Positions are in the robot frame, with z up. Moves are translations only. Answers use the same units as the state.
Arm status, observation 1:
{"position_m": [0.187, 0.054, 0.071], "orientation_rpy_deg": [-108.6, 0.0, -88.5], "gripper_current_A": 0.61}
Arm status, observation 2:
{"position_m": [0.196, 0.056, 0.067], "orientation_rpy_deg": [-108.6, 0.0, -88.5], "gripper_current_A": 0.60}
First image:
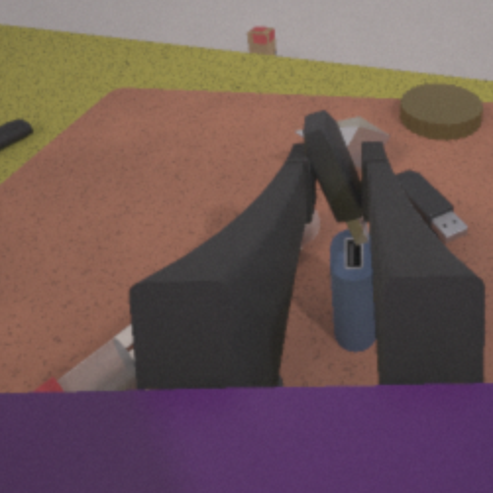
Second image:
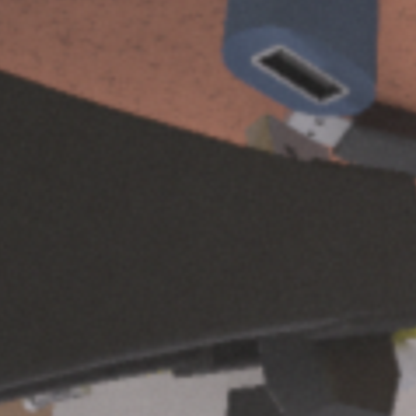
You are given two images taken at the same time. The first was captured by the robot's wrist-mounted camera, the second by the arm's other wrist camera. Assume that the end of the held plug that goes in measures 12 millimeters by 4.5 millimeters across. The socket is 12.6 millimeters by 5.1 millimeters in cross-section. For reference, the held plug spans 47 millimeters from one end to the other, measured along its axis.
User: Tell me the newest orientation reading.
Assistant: [-108.6, 0.0, -88.5]
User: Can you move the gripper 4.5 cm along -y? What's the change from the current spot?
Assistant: [0.000, -0.045, 0.000]
